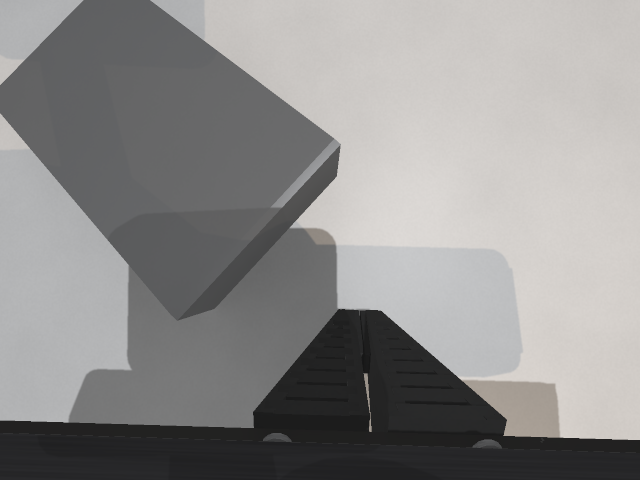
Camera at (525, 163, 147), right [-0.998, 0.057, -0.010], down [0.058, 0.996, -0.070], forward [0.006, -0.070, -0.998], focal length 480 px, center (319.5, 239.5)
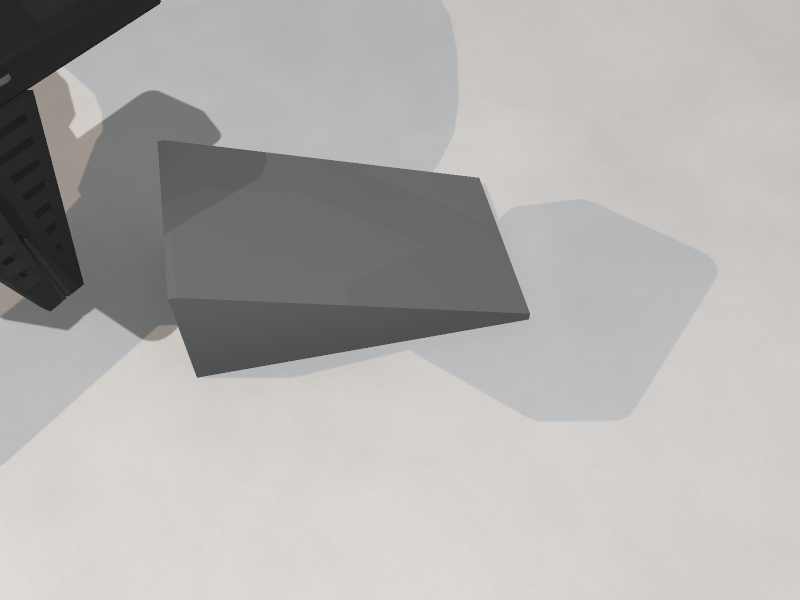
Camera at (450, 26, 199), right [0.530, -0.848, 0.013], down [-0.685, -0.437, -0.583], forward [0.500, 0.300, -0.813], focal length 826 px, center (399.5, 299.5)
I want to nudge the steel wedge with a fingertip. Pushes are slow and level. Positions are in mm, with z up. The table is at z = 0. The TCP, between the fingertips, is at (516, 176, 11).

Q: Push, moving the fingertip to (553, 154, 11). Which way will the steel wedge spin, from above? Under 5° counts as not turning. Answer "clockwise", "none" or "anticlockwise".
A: clockwise
